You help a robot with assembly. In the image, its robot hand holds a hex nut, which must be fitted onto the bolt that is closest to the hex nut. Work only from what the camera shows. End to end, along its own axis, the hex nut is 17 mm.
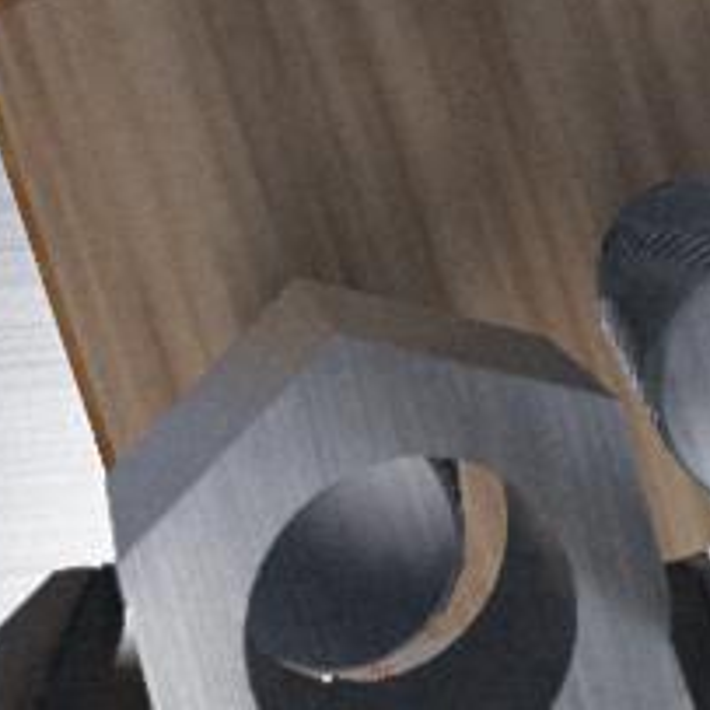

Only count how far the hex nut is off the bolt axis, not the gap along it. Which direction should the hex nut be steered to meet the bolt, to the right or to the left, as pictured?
It should be steered to the left.

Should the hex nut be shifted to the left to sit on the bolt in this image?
Yes

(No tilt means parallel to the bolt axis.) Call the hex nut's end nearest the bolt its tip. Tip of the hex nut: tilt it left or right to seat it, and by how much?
Right by 10.8°

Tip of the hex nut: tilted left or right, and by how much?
Left by 10.8°

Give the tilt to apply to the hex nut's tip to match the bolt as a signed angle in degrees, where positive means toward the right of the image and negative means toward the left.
+10.8°

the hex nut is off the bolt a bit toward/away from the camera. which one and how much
toward, 2 mm

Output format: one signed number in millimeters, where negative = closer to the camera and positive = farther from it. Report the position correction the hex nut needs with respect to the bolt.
2

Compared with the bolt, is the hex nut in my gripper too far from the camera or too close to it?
It's too close to the camera.
